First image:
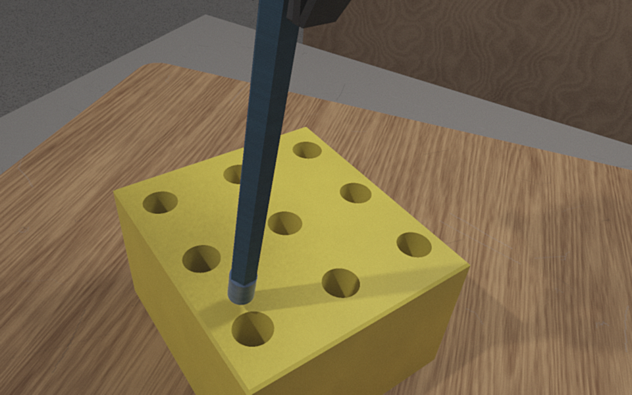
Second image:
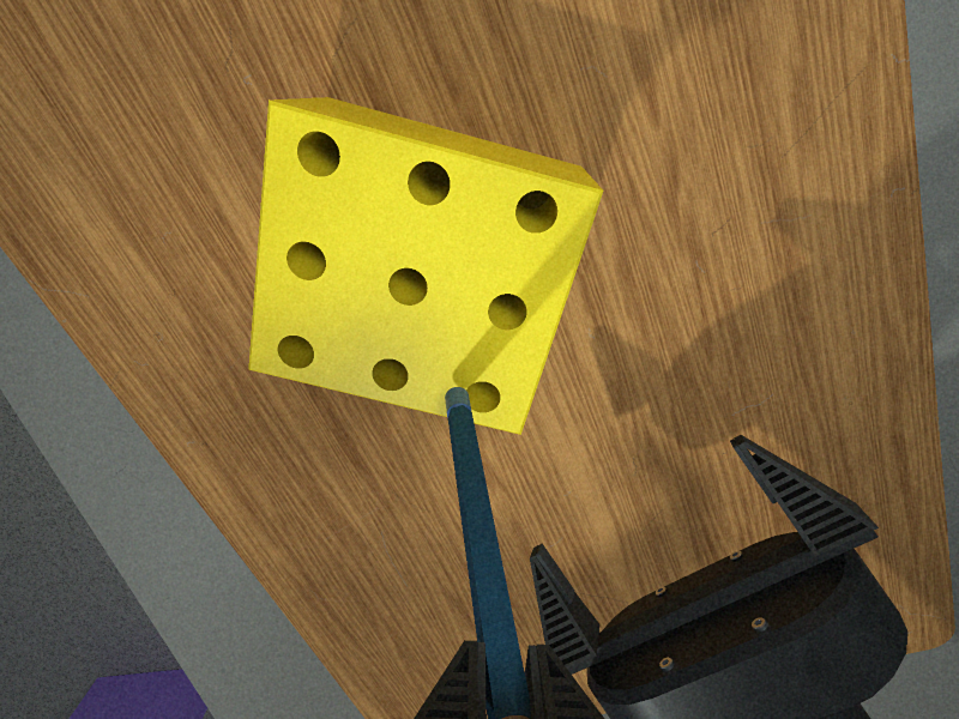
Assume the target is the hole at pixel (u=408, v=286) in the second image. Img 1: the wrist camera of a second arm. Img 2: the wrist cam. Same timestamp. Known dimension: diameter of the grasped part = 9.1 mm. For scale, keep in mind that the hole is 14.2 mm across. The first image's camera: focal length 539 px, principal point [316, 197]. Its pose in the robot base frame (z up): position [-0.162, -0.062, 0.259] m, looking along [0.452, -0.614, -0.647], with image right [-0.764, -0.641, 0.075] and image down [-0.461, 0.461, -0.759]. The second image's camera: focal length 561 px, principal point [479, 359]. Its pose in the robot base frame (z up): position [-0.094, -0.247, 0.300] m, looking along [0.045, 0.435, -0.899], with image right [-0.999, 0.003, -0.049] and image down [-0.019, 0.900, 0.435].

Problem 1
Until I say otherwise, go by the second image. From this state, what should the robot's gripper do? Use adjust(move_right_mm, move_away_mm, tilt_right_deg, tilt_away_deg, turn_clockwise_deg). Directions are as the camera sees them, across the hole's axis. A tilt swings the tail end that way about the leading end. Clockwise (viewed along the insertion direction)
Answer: adjust(-28.7, -34.0, -10, 0, 0)
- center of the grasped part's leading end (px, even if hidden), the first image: [240, 294]
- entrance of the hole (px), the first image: [285, 223]
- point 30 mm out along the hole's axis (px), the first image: [288, 163]
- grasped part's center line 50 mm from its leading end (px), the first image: [253, 199]
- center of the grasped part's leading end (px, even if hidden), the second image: [456, 395]
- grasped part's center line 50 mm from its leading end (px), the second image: [471, 483]
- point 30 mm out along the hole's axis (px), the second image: [392, 317]
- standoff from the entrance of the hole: 5.9 mm
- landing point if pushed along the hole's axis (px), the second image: [457, 388]
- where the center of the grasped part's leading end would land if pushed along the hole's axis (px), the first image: [241, 305]
